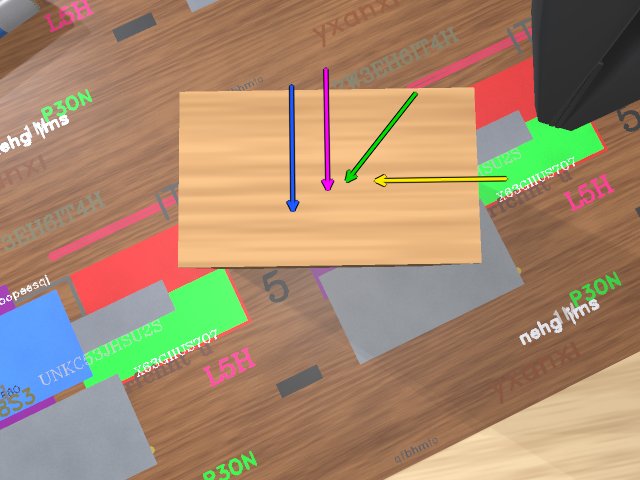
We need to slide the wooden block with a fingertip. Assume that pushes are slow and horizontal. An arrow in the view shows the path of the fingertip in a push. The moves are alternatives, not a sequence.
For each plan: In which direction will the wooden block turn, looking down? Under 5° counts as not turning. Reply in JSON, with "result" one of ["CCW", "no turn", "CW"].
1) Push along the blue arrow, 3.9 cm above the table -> {"result": "CCW"}
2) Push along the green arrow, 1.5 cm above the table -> {"result": "CW"}
